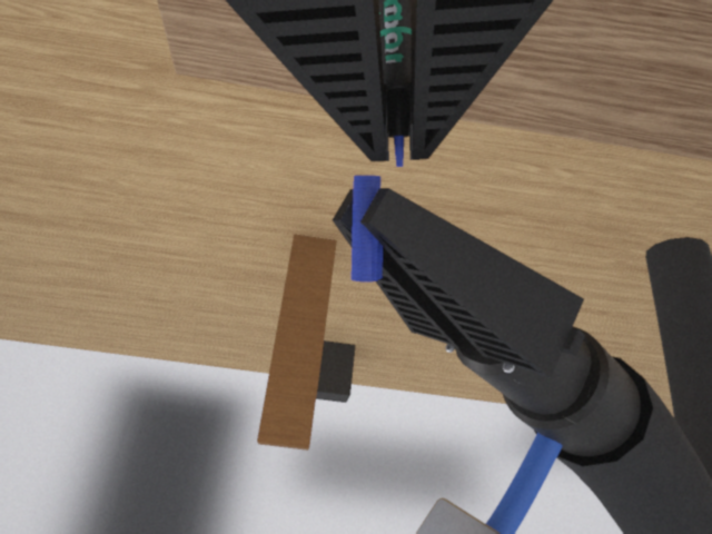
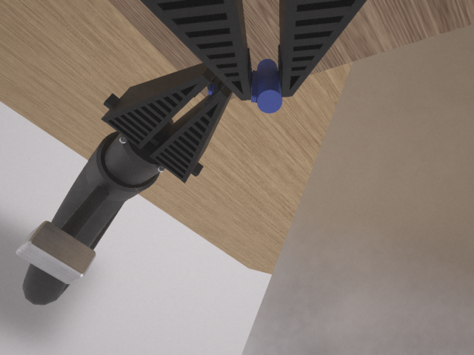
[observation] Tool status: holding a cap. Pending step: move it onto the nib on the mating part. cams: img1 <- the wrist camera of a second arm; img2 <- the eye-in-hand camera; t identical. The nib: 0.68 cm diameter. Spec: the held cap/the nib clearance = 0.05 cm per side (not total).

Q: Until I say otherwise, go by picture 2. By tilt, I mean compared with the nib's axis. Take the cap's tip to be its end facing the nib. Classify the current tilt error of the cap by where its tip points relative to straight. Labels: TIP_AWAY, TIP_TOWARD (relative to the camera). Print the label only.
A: TIP_TOWARD

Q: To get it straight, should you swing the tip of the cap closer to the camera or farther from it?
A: farther

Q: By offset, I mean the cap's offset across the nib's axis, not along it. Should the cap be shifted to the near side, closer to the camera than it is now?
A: No

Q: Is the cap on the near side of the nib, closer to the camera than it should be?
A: Yes

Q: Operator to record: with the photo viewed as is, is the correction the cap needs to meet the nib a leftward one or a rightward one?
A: Leftward

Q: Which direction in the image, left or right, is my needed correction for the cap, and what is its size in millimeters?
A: Left, 24.5 mm

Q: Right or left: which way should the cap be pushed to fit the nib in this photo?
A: It should be pushed to the left.

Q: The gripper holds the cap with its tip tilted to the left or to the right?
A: The tip is tilted to the left.
